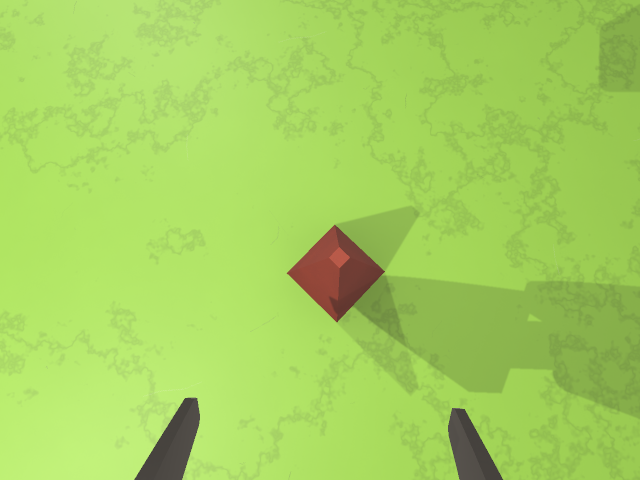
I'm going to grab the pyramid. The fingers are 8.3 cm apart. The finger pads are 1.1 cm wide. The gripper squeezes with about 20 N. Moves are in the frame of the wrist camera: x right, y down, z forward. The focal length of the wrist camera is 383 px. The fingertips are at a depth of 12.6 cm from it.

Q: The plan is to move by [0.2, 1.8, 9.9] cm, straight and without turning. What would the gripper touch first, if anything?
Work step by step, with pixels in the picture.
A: Path of the gripper's tip: [323, 412] to [324, 367]
Height above the table: 9.2 cm to -0.8 cm
After 9.0 cm, a finger hits the table at [398, 379].
Answer: The table
